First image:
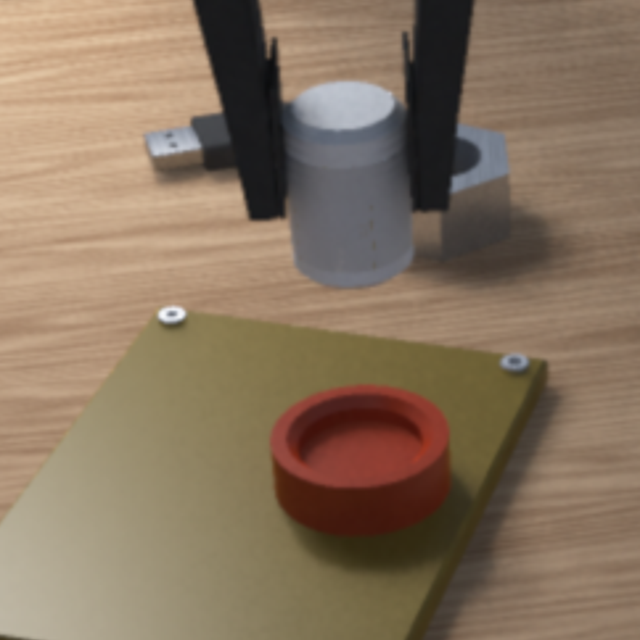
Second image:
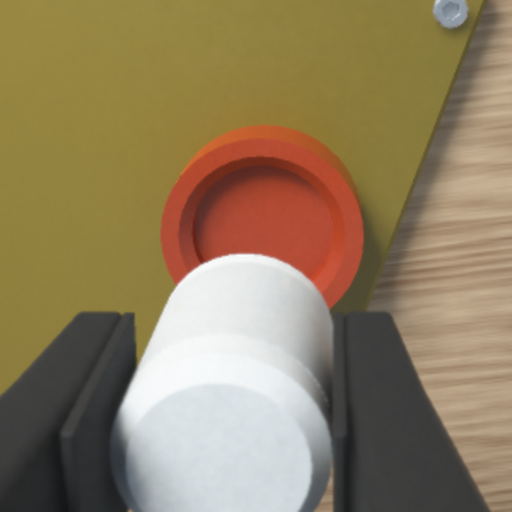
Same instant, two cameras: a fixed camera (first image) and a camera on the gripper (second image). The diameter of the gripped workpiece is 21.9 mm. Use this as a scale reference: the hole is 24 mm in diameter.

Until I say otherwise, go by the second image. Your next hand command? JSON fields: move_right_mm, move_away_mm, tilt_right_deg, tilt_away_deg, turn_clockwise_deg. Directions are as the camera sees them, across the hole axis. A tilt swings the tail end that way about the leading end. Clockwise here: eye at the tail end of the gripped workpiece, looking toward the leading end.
{"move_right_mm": -1.0, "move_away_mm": 0.2, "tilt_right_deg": 0, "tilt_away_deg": 0, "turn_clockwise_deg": 0}
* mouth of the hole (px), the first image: (359, 434)
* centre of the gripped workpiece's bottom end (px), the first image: (353, 264)
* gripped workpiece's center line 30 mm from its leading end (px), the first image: (344, 119)
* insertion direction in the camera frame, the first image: [0.01, 0.84, 0.54]
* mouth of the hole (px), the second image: (262, 237)
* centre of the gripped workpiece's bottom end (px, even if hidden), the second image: (248, 329)
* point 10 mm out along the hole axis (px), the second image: (257, 257)
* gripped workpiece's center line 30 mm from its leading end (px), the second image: (222, 452)
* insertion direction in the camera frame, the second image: [0.00, -0.23, 0.97]
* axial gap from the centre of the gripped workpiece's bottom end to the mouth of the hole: 38.1 mm
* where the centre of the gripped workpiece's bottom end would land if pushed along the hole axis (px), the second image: (267, 238)
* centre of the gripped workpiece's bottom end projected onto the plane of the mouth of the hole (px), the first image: (364, 434)
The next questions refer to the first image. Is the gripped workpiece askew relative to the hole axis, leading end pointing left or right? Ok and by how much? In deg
0°
